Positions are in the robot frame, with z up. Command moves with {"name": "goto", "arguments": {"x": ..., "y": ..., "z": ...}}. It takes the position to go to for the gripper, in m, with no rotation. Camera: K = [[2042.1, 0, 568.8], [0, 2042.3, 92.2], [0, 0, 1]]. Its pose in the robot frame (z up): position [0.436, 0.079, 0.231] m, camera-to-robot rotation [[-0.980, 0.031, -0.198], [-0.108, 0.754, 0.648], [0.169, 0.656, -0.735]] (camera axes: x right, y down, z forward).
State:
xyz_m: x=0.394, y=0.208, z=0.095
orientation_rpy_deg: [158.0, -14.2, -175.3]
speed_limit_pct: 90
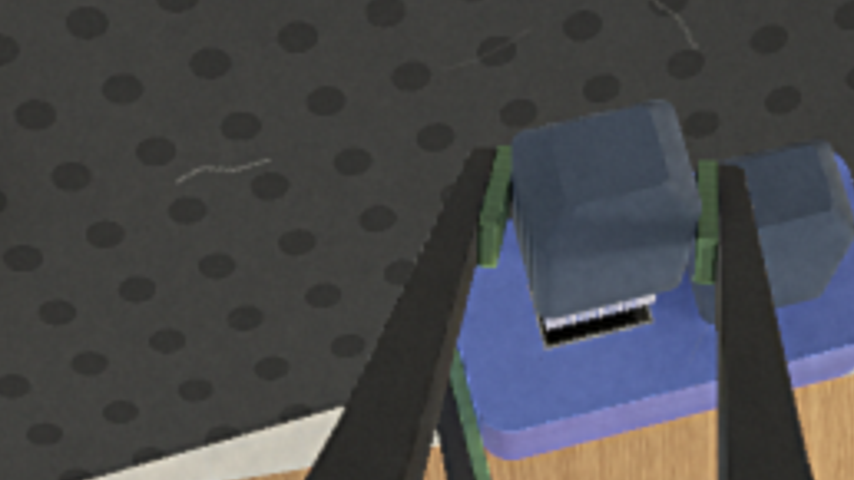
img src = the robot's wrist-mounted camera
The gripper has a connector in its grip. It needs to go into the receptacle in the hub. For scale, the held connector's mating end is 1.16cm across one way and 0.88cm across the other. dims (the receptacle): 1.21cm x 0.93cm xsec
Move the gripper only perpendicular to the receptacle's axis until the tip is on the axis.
{"name": "goto", "arguments": {"x": 0.393, "y": 0.207, "z": 0.093}}
